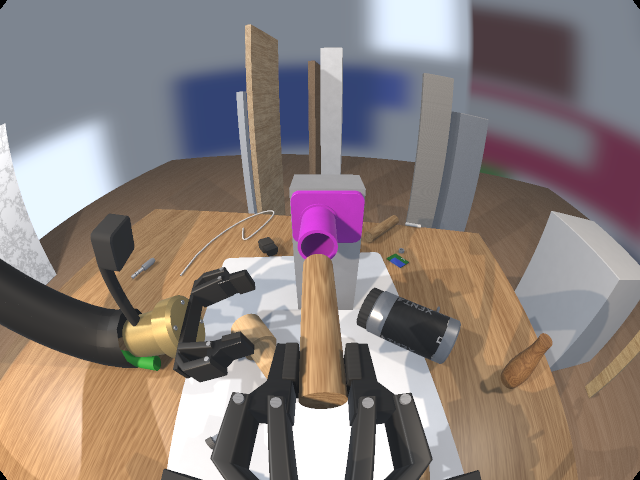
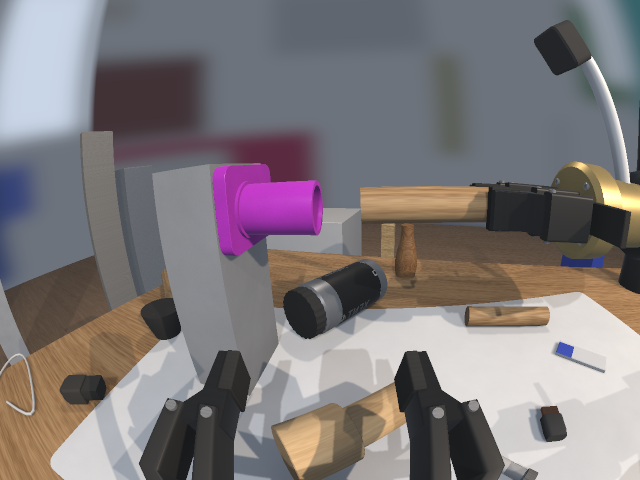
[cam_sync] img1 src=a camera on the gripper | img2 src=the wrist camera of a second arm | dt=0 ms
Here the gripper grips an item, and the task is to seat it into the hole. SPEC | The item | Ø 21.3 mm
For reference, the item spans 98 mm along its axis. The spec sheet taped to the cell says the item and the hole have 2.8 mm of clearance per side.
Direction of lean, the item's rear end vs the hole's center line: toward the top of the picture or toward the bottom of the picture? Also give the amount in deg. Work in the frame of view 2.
1° up

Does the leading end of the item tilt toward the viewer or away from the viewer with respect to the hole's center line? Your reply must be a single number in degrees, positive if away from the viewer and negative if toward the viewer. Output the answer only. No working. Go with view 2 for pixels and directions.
-2

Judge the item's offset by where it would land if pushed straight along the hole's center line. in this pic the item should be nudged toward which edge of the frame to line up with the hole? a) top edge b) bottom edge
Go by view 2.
b

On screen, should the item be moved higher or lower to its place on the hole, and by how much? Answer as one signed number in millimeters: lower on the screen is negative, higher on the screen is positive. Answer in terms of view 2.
-1.0 mm

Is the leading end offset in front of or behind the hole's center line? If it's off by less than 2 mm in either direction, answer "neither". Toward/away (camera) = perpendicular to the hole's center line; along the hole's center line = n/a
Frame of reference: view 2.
neither
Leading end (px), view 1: (317, 266)
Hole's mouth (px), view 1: (317, 247)
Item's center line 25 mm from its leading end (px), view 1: (318, 290)
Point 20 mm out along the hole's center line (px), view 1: (317, 262)
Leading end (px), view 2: (360, 205)
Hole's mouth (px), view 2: (317, 207)
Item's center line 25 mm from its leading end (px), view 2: (403, 204)
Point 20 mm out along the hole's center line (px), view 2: (351, 207)
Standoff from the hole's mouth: 25.2 mm
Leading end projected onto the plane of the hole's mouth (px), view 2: (317, 206)
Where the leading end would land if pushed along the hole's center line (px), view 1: (318, 246)
